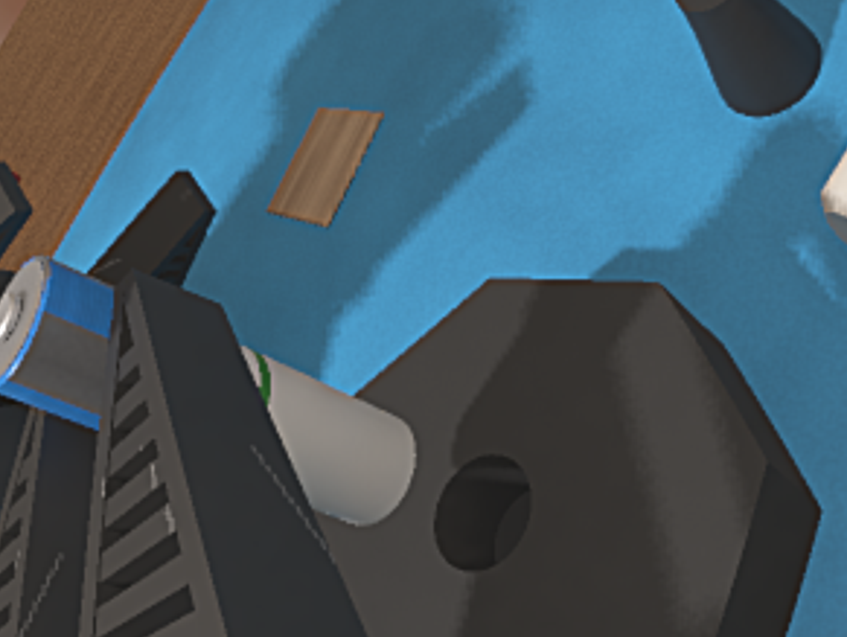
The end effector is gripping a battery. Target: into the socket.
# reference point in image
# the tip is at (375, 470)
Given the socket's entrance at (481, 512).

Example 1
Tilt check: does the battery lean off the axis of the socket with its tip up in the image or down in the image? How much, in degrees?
up, 1 degree

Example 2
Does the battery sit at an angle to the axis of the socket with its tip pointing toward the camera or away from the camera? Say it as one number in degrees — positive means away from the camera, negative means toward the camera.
-2

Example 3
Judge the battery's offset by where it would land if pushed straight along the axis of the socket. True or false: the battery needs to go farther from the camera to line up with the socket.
False

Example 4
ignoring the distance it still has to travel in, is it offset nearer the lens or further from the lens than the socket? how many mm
further from the lens, 6.5 mm
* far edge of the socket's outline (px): (441, 494)
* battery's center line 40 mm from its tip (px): (97, 355)
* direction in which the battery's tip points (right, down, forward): [0.79, 0.34, 0.51]
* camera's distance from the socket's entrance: 12.7 cm
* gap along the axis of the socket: 14.1 mm
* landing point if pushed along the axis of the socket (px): (445, 502)
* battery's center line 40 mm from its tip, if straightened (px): (106, 349)
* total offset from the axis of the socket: 6.5 mm
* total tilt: 3 degrees
